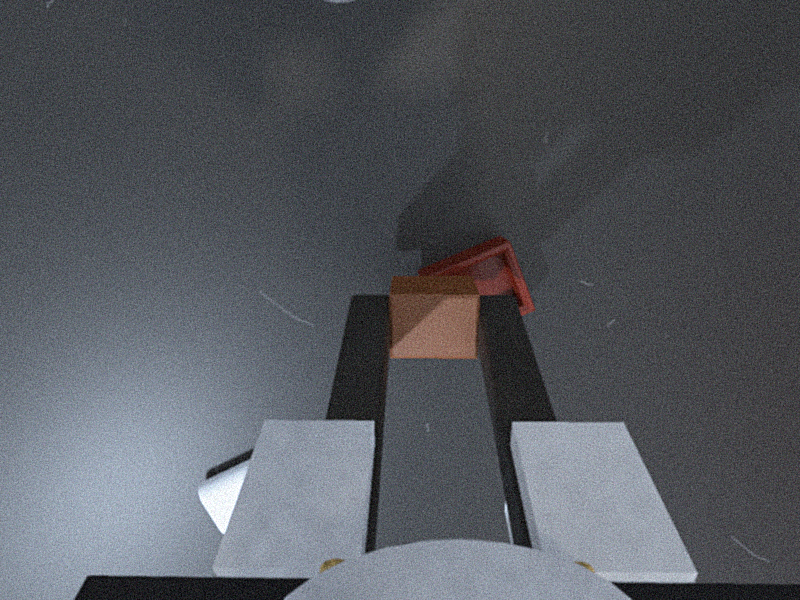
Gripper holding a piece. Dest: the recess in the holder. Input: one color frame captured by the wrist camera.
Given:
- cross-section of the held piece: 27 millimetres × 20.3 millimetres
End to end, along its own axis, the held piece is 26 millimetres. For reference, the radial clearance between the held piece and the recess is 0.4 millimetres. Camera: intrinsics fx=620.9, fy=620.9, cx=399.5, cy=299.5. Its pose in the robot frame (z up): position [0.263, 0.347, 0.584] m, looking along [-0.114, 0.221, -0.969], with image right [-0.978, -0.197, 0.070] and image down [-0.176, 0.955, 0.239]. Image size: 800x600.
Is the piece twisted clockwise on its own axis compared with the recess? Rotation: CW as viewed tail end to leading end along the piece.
Yes

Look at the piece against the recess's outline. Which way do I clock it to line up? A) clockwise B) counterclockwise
B

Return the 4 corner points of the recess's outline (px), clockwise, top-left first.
[432, 283], [505, 252], [525, 306], [454, 336]

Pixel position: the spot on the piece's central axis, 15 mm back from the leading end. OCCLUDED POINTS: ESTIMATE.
[433, 317]

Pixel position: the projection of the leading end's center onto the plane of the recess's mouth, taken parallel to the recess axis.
[429, 299]

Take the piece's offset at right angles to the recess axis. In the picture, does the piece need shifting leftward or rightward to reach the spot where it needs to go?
It needs shifting rightward.

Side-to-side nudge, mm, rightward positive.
18 mm

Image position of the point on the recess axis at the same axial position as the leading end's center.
[483, 299]

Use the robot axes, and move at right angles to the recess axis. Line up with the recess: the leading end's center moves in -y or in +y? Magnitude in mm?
5 mm -y

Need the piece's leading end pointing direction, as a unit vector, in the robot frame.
[-0.08, -0.05, -1.00]

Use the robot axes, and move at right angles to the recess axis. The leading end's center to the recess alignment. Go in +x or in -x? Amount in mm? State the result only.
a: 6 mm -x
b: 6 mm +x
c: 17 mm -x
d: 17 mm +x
c

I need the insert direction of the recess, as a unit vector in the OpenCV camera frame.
[-0.07, -0.24, 0.97]

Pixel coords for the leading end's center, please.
[431, 304]

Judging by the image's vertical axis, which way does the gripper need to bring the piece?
Up

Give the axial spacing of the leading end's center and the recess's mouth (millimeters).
7

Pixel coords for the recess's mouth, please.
[479, 294]

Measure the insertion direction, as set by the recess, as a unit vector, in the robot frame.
[0.00, 0.00, -1.00]

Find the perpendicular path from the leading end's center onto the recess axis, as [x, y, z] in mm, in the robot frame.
[-17.1, -4.8, 0.0]
